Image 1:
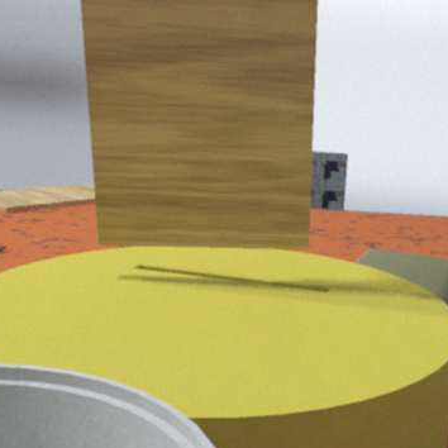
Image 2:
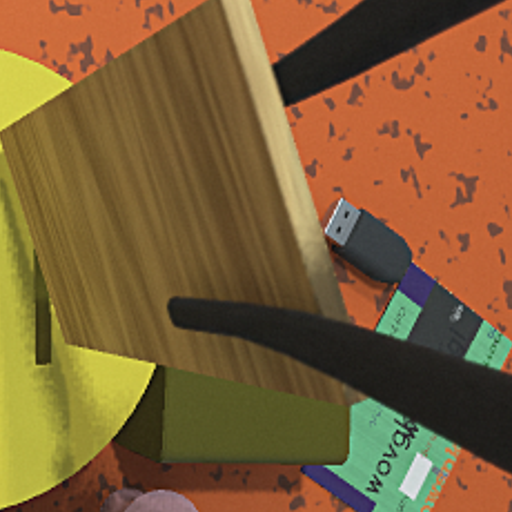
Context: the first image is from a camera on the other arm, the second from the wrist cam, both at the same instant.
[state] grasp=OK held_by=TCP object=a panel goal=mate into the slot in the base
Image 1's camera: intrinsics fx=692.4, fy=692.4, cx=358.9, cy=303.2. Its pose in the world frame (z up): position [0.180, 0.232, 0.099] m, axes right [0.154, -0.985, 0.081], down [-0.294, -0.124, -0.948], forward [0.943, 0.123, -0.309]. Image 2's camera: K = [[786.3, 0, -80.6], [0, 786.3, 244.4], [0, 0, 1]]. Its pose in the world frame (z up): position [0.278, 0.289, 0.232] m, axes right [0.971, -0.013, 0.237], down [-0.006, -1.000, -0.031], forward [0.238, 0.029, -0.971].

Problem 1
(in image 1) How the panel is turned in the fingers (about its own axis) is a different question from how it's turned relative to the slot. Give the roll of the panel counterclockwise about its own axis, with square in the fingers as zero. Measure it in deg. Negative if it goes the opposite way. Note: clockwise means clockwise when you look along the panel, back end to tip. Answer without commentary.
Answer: +18
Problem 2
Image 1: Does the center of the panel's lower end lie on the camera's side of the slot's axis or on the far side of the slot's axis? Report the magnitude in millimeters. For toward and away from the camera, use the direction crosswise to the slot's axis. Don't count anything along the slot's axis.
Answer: 2.9 mm to the camera's side
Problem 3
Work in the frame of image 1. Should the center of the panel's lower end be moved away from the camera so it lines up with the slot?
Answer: yes
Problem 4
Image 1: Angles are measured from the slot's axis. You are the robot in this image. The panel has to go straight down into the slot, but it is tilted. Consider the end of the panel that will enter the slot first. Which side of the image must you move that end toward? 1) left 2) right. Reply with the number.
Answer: 1
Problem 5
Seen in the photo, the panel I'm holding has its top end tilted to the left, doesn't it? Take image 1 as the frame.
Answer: Yes
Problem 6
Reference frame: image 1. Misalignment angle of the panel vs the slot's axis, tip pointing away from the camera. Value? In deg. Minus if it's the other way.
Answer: +3
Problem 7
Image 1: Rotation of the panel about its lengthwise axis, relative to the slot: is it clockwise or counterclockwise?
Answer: counterclockwise
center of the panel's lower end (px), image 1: [206, 245]
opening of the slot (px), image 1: [231, 277]
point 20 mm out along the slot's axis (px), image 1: [233, 205]
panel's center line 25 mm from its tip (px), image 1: [204, 149]
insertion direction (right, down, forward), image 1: [-0.08, 0.95, 0.31]
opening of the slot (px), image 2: [42, 258]
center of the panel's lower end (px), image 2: [38, 236]
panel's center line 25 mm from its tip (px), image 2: [78, 230]
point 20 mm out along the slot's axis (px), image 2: [76, 257]
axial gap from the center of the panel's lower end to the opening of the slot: 9.4 mm
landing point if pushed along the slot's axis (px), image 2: [24, 237]
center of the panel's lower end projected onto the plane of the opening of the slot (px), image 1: [206, 280]
